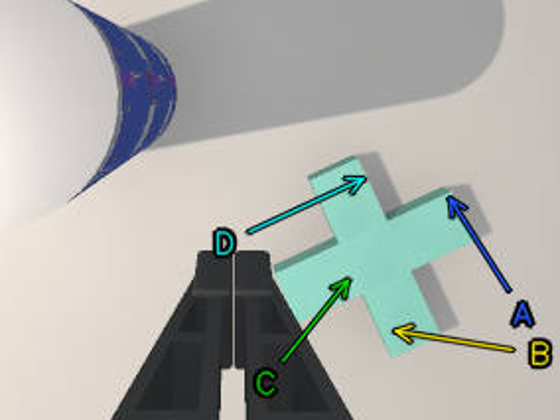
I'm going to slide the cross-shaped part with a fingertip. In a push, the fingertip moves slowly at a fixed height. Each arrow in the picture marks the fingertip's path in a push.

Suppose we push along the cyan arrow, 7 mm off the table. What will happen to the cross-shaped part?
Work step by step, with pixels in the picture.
The push goes from (248, 232) to (362, 179).
In the picture, it goes mostly right.
The center of mass is at (371, 253).
The push's line passes above the center of mass.
Pushing right, above the center of mass, turns it clockwise.
Answer: It slides, and turns clockwise by about 35° (seen from above).
